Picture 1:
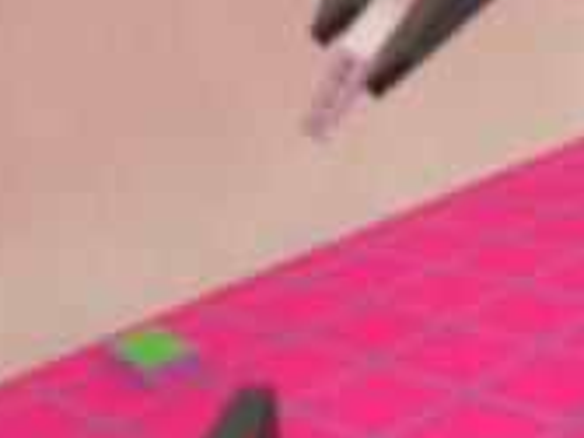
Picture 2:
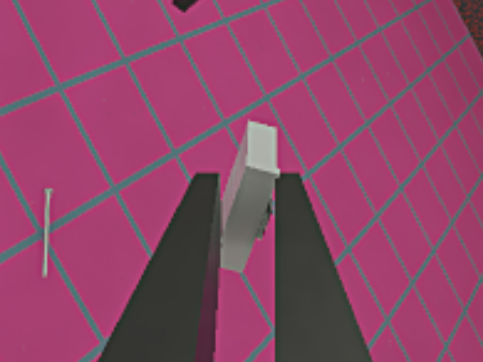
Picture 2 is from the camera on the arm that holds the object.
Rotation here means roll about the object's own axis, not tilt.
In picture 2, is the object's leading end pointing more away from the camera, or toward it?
Away
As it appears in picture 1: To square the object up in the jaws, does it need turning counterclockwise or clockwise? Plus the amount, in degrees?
Clockwise, 18°
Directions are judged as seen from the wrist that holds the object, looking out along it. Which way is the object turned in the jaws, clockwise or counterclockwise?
Clockwise
